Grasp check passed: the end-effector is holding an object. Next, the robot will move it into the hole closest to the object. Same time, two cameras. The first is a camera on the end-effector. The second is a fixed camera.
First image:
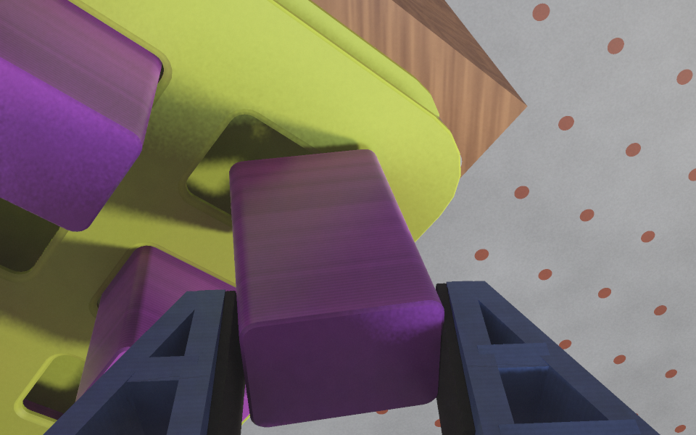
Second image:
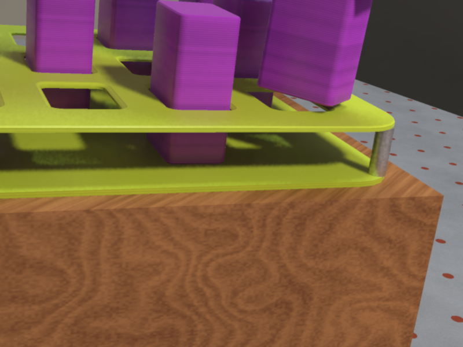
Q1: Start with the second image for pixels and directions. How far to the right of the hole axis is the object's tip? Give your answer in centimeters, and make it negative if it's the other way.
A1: 0.45

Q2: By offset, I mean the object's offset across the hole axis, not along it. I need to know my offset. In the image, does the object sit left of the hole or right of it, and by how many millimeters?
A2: Right of it, 4.5 mm

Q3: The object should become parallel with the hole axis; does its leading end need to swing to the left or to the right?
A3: right

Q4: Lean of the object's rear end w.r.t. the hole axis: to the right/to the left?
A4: right

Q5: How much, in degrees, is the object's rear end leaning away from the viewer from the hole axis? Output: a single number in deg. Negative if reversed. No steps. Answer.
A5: 0

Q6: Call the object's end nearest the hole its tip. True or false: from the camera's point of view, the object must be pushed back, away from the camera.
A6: True

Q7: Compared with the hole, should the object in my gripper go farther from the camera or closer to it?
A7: It should go farther from the camera.

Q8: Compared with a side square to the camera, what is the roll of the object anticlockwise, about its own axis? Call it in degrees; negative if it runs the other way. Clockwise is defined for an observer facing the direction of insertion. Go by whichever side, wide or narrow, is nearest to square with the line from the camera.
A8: -22

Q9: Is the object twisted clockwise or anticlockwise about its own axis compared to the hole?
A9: anticlockwise

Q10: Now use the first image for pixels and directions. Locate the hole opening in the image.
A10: [272, 189]

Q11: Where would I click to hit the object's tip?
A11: [306, 199]

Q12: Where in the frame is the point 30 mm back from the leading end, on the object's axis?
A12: [333, 315]

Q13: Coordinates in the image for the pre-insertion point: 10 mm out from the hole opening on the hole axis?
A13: [275, 222]

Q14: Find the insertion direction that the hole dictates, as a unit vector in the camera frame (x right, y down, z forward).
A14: [-0.12, -0.55, 0.83]

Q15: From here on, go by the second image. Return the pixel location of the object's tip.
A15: [303, 92]

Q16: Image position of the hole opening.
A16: [287, 98]

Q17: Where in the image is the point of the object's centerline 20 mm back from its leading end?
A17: [317, 23]

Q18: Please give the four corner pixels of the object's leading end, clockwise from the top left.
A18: [254, 85], [279, 79], [352, 99], [330, 107]

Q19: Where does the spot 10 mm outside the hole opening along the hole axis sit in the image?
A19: [291, 64]

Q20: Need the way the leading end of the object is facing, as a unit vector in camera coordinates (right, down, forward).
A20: [-0.16, 0.93, 0.33]

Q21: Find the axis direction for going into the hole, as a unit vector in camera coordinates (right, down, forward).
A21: [-0.11, 0.94, 0.33]

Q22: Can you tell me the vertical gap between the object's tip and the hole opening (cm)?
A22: 0.29 cm

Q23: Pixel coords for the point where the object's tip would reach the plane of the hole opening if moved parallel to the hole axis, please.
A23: [302, 102]

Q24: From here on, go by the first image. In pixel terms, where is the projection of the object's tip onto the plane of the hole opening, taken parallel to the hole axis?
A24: [304, 190]
